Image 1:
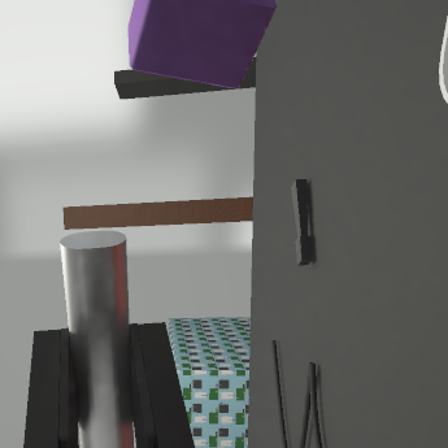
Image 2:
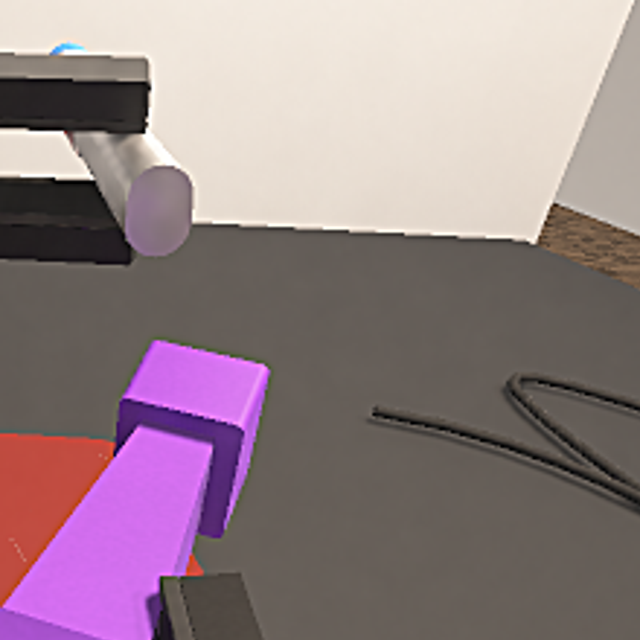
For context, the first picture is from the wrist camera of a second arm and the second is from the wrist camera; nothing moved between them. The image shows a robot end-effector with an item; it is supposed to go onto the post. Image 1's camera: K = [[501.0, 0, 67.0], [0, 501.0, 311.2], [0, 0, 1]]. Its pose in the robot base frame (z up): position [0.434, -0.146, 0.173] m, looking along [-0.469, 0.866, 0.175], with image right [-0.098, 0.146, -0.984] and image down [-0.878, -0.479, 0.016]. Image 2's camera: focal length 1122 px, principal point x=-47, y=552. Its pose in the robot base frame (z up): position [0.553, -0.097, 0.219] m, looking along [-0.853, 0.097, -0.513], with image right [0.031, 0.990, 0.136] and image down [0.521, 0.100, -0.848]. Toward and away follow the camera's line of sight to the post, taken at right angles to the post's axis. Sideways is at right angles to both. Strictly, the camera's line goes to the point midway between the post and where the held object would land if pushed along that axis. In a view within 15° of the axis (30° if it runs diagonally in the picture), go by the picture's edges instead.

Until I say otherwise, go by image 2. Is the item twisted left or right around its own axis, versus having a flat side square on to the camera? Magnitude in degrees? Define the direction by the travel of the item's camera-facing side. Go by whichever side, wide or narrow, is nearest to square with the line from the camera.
left, 12°

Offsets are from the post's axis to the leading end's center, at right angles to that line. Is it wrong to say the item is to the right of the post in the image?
Yes

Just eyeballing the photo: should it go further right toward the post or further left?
It should go further right.

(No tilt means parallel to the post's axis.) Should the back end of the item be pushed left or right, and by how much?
Right, 30°

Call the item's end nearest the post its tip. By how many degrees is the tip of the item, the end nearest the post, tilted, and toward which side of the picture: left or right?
30° to the right

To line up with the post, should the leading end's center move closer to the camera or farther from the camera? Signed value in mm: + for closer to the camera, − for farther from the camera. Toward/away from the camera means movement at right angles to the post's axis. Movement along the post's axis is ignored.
14

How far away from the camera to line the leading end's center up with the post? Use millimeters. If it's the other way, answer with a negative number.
-14

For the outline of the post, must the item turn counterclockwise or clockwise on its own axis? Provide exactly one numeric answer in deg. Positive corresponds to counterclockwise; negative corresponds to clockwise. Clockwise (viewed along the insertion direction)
1
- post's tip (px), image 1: x=92, y=239
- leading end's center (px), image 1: x=181, y=57
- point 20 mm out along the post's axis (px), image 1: x=84, y=124
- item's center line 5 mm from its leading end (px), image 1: x=192, y=24
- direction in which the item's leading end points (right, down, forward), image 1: [-0.16, 0.58, 0.80]
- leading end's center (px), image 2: x=200, y=409
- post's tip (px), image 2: x=159, y=211
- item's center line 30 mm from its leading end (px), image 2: x=121, y=582
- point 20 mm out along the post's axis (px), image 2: x=190, y=257
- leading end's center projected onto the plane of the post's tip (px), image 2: x=156, y=325
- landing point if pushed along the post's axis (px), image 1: x=178, y=230

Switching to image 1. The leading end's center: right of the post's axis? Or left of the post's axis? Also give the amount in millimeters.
right, 16 mm

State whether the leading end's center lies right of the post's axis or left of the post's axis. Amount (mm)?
right, 16 mm
